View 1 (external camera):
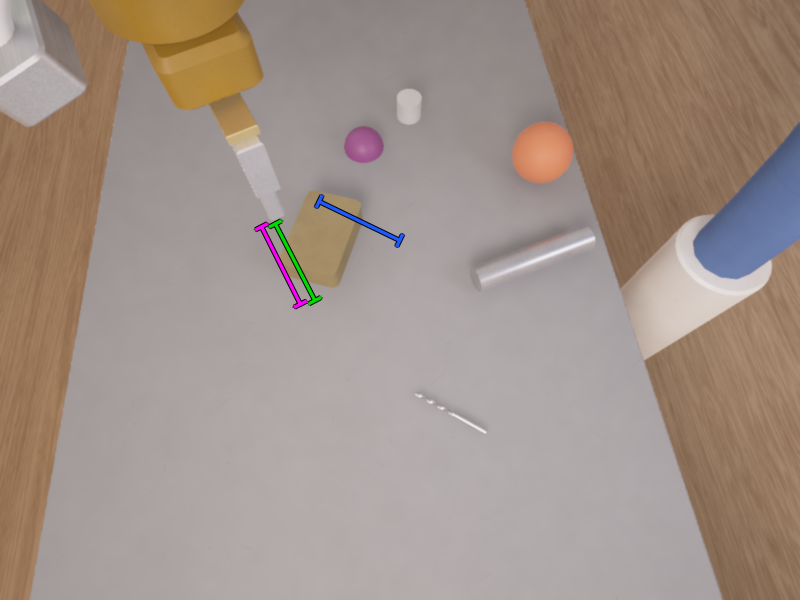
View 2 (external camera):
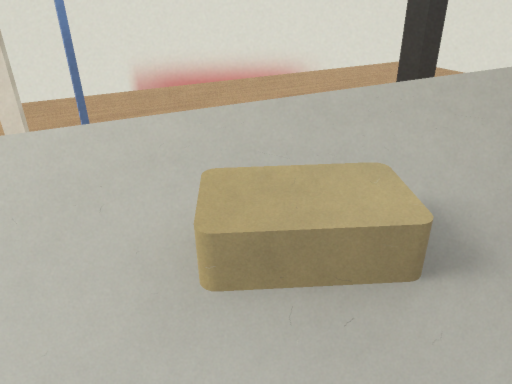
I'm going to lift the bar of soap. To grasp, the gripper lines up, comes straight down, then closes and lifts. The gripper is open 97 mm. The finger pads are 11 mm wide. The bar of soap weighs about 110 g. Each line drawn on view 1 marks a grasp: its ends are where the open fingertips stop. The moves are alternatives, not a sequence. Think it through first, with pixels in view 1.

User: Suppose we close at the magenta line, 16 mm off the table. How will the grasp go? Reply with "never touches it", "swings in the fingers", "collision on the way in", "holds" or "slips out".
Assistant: Open fingertips: [261, 226] and [300, 304]
Way in: clear.
The fingers overlap it by 10 mm from their tips.
They meet a corner or a slope.
That's too steep for friction to hold.
Answer: slips out

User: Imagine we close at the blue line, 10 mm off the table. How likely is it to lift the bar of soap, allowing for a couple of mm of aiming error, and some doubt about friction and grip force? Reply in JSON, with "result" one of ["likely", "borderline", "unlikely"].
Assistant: Open fingertips: [319, 201] and [399, 240]
Way in: a finger hits the bar of soap at [317, 191].
Answer: {"result": "unlikely"}
